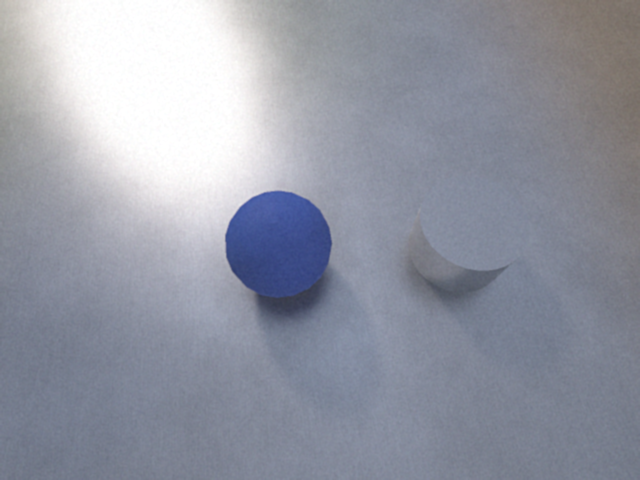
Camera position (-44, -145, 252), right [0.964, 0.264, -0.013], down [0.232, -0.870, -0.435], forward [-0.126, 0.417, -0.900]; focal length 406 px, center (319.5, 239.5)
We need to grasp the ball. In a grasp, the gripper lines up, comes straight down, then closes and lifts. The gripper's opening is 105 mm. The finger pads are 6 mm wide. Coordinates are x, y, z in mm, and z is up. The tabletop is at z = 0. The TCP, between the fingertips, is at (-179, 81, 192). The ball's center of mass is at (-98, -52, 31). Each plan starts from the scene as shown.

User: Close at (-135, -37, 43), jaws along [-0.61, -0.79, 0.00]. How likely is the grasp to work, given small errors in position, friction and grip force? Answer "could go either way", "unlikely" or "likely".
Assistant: unlikely

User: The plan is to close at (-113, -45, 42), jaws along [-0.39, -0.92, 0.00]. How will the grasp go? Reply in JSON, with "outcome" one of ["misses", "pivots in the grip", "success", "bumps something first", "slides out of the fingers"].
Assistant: {"outcome": "slides out of the fingers"}

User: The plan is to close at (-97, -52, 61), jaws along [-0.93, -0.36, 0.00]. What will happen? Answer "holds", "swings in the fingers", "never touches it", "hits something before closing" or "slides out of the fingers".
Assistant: slides out of the fingers

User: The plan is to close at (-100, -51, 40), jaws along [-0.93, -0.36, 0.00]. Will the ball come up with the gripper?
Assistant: Yes.

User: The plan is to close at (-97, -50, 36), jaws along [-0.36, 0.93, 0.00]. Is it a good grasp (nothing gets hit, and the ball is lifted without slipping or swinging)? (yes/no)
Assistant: yes
